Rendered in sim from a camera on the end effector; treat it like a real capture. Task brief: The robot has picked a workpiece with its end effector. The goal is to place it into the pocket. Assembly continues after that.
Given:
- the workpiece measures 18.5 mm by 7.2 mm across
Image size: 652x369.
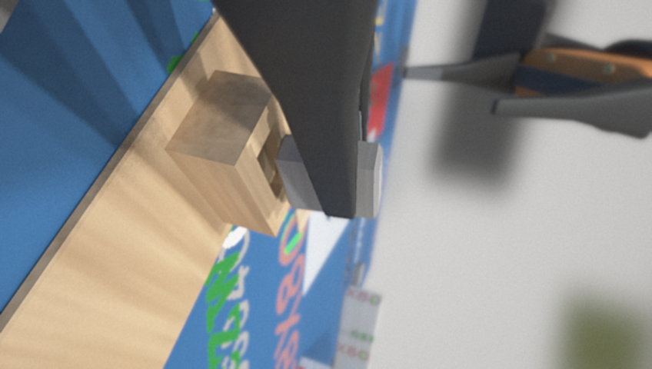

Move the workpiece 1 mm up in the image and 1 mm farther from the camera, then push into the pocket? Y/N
No. Tilt the workpiece's rear end 6 deg down in the image and 4 deg closer to the camera, pivoting on its leading end. Twist it 5 deg counterclockwise, as seen from its rear end. Then make that move, and guide it straight in.

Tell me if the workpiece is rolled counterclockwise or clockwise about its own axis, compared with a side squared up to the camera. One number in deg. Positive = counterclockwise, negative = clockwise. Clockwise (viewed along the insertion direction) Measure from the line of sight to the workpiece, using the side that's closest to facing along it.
-35

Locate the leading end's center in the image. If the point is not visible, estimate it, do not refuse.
(284, 172)

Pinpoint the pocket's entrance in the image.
(277, 167)

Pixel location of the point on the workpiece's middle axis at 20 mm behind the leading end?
(372, 183)

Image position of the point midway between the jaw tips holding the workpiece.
(345, 194)

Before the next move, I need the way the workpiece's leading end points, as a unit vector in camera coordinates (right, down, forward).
[-0.97, -0.12, 0.20]

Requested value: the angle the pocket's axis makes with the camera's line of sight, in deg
67 deg

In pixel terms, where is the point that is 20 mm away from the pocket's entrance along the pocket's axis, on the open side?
(361, 186)

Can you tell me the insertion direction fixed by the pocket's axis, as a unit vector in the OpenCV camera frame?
[-0.94, -0.22, 0.26]

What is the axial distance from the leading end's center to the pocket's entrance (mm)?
2 mm

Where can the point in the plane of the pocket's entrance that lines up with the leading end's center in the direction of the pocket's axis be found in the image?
(275, 170)

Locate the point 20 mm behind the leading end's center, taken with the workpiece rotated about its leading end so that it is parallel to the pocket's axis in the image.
(370, 193)
